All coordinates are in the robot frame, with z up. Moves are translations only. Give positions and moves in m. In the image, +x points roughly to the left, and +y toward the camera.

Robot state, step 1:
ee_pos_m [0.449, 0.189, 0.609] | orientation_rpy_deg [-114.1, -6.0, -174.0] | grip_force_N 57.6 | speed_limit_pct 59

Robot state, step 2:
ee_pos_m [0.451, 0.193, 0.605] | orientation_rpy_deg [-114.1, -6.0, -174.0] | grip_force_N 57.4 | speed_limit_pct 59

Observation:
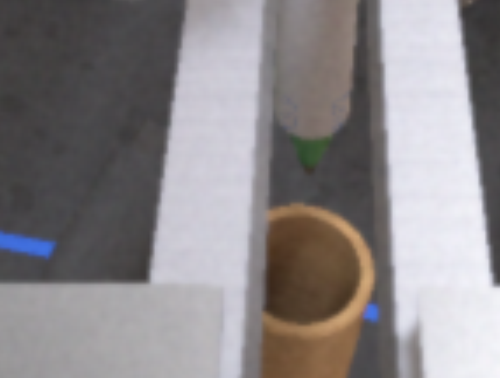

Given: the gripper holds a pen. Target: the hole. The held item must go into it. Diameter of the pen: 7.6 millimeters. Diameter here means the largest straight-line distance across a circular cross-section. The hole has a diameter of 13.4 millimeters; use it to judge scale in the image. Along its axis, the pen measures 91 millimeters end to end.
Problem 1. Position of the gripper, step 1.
[0.449, 0.189, 0.609]
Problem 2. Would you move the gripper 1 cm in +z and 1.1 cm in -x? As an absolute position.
[0.440, 0.193, 0.615]
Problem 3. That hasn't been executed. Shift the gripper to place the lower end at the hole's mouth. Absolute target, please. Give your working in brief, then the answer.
Now at [0.451, 0.193, 0.605]
Move by [-0.001, 0.007, -0.009]
x: 0.451 - 0.001 = 0.450
y: 0.193 + 0.007 = 0.200
z: 0.605 - 0.009 = 0.596
=> [0.450, 0.200, 0.596]
